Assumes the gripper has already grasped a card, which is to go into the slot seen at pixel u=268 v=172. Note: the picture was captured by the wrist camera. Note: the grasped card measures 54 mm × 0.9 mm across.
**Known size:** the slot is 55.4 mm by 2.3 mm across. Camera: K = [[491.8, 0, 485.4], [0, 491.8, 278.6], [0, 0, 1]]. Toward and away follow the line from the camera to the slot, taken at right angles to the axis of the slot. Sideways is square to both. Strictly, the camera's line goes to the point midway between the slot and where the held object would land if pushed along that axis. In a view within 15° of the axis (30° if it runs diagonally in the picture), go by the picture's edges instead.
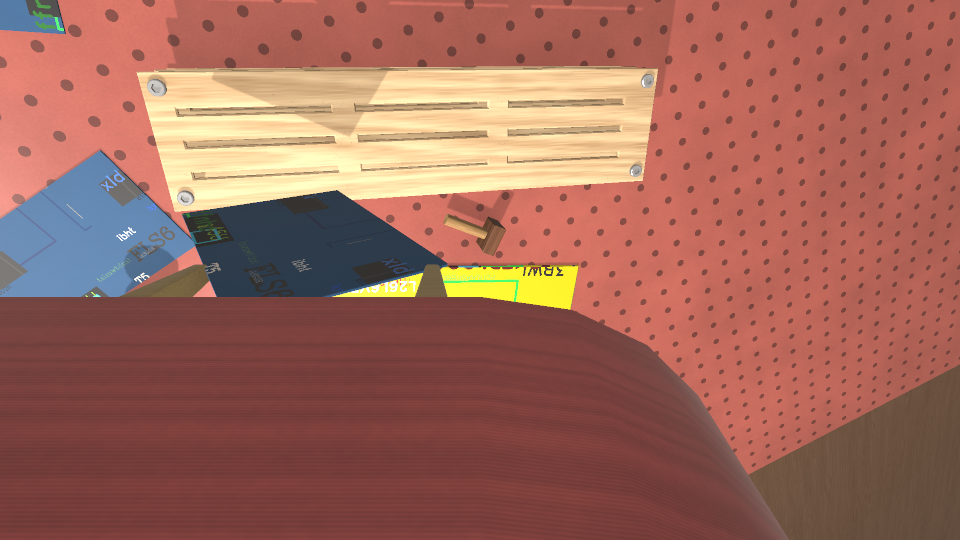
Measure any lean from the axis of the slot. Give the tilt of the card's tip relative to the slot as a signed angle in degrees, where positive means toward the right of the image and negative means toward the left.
-17°
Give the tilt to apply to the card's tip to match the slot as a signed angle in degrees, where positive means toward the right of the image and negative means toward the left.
+17°
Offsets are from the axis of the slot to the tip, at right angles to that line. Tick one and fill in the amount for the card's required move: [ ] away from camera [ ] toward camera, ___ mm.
Toward camera, 3.8 mm
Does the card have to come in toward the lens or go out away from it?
in
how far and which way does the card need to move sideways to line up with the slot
4.3 mm left
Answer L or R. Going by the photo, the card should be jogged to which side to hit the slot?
L
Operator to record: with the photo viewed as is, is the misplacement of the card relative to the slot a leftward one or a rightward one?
Rightward
